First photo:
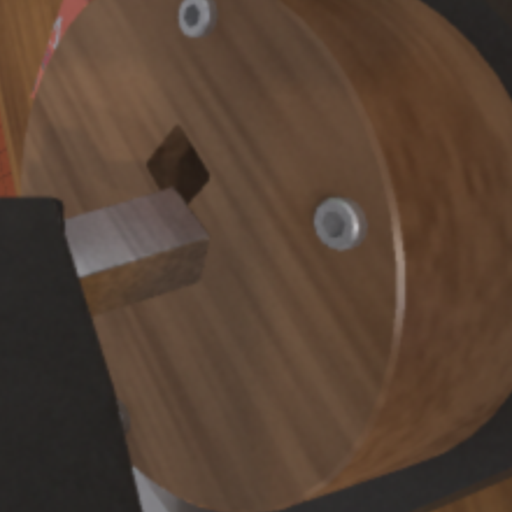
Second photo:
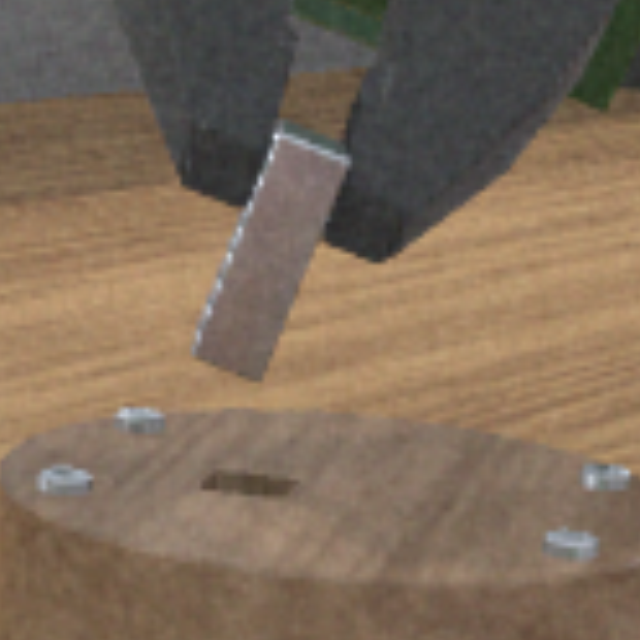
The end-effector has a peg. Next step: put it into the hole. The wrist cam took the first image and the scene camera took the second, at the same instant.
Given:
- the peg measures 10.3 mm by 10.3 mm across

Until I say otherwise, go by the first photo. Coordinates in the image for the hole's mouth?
(176, 170)
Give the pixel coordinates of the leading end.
(188, 233)
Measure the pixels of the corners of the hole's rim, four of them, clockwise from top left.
(178, 121), (212, 177), (175, 218), (144, 163)
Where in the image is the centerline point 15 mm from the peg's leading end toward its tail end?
(92, 263)
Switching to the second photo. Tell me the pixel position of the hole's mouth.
(249, 484)
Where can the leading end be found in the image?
(225, 361)
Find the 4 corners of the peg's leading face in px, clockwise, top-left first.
(194, 340), (257, 365), (256, 383), (192, 358)
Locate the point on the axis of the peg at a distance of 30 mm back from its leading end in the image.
(309, 152)
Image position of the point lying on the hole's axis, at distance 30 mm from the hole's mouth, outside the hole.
(266, 254)
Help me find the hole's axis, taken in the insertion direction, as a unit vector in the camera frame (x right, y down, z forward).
[-0.07, 0.92, 0.38]
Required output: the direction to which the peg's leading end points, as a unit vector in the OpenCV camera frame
[-0.37, 0.83, 0.42]
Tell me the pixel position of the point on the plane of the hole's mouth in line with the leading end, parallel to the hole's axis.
(218, 451)
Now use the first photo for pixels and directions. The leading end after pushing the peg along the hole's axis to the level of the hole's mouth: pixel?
(253, 224)
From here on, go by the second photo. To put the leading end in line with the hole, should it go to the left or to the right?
Right
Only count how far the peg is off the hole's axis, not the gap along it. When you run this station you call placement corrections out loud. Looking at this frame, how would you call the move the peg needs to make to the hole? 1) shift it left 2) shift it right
2
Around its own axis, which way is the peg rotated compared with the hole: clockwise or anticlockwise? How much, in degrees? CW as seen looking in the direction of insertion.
Anticlockwise, 12 degrees
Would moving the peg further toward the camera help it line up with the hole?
Yes
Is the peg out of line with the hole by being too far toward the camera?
No
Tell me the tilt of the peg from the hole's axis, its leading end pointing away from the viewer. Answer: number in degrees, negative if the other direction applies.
3
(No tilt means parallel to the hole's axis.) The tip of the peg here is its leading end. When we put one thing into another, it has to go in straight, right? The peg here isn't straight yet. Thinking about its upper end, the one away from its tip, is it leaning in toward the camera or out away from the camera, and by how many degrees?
In toward the camera, 3 degrees.
